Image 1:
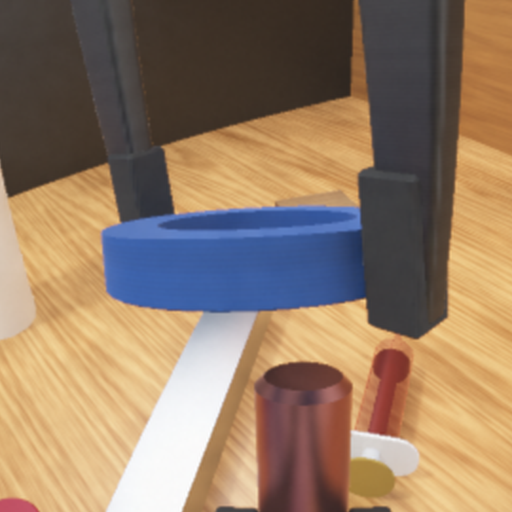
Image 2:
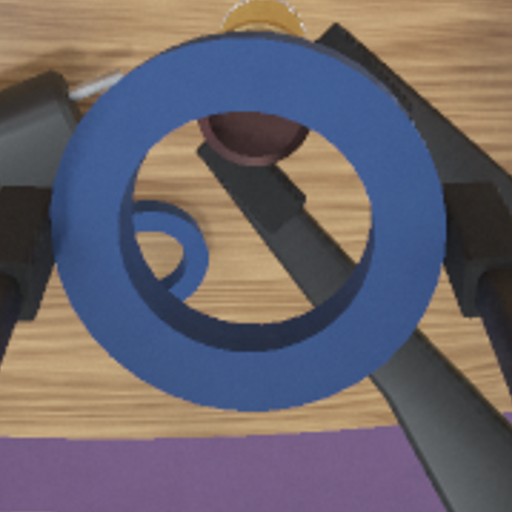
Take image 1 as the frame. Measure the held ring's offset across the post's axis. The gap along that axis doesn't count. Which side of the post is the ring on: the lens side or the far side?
the lens side
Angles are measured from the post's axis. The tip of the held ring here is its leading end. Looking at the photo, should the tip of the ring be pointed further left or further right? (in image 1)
It should be pointed further left.
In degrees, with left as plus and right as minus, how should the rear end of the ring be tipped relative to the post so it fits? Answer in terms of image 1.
-2°
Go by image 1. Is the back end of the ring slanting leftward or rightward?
It slants leftward.
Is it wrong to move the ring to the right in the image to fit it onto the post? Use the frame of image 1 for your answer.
No
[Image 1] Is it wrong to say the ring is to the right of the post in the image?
Yes
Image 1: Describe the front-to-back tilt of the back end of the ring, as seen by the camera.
Leaning away from the camera
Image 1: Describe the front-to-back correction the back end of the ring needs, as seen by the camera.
Leaning toward the camera
